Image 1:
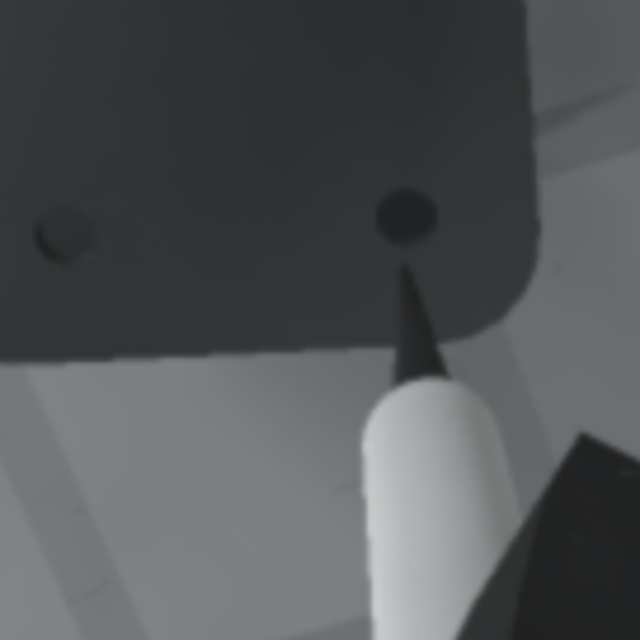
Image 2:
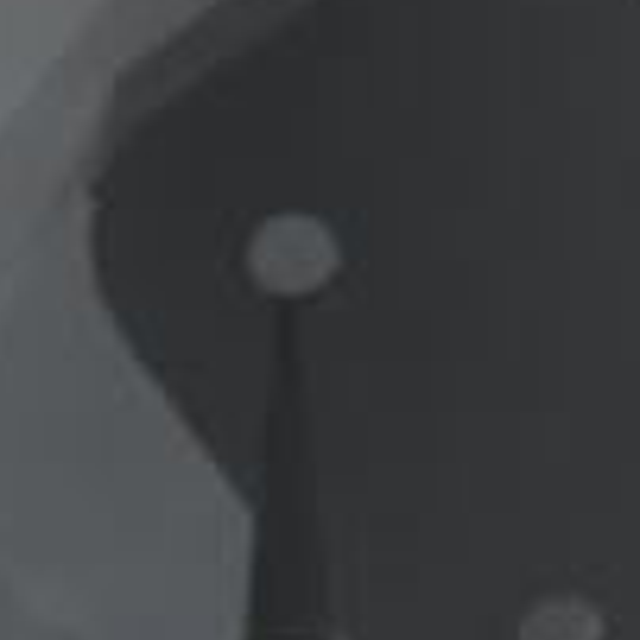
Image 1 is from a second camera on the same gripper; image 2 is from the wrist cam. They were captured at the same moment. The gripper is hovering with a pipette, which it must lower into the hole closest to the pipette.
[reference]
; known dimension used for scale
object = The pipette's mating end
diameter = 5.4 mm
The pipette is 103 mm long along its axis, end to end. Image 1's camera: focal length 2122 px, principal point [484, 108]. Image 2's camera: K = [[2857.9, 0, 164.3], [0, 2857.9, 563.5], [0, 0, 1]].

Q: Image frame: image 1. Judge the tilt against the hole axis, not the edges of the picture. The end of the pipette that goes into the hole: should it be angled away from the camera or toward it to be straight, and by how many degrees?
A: Toward the camera, 11°
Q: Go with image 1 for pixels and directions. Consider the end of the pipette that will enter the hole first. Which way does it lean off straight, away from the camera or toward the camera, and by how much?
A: Away from the camera, 11°
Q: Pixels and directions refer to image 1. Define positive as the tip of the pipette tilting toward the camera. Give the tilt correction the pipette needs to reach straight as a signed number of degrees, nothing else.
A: 11
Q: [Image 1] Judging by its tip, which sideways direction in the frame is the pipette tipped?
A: Left
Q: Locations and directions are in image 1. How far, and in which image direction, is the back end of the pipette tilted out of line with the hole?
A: 4° to the right
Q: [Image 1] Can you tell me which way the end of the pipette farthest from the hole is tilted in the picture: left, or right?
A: Right
